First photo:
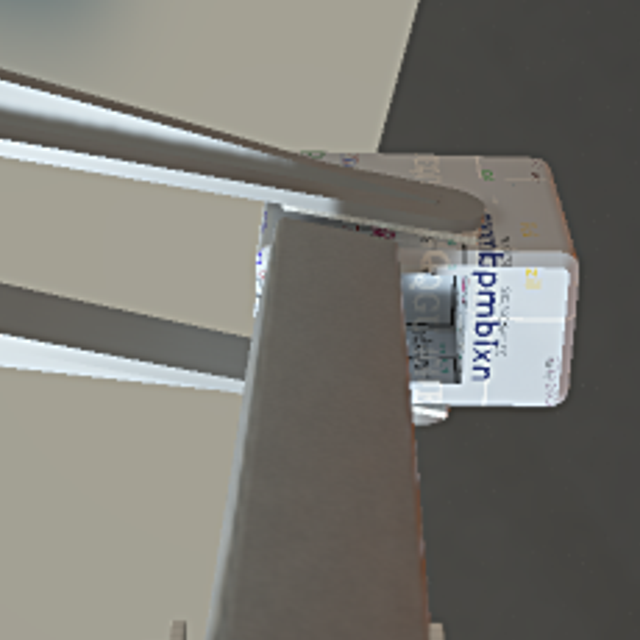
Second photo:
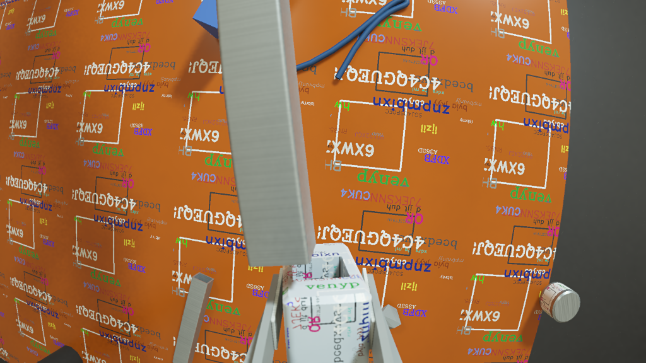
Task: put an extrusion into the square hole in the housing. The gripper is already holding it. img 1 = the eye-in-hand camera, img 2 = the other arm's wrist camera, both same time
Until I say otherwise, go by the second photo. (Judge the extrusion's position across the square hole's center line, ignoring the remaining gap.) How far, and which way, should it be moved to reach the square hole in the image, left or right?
12 mm right
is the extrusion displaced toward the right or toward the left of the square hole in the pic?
toward the left
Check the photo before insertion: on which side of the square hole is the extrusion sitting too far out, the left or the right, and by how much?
The left, 12 mm
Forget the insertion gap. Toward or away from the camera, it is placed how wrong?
Too much toward the camera
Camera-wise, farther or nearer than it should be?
Nearer
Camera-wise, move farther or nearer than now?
Farther
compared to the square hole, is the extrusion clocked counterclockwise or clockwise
clockwise
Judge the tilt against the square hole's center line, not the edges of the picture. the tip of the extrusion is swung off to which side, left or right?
right
